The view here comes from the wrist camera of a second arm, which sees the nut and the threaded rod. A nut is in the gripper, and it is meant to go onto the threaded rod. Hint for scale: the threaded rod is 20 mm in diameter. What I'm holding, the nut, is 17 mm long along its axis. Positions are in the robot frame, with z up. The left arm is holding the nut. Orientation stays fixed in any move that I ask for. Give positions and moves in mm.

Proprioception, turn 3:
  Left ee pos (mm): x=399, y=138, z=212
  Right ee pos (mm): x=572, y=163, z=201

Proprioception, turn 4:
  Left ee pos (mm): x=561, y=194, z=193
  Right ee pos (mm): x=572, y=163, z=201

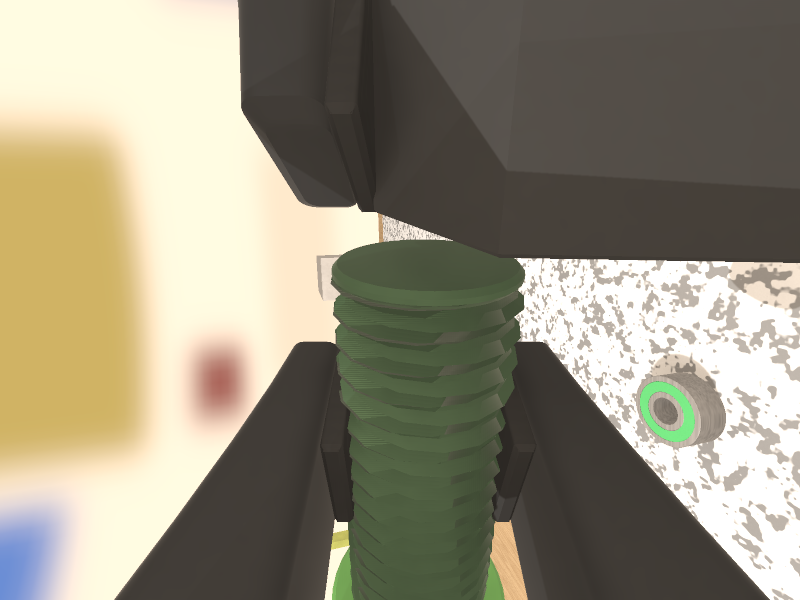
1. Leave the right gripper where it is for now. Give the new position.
x=572, y=163, z=201
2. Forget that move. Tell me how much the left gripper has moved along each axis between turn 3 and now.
x=162, y=56, z=-19
